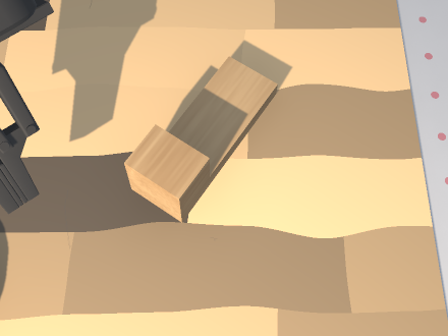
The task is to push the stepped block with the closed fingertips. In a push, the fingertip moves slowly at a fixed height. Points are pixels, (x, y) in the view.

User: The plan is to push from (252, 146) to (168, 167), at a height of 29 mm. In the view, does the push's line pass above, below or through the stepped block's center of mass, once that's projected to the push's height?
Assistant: Below it

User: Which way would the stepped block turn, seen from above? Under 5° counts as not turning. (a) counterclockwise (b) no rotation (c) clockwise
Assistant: c
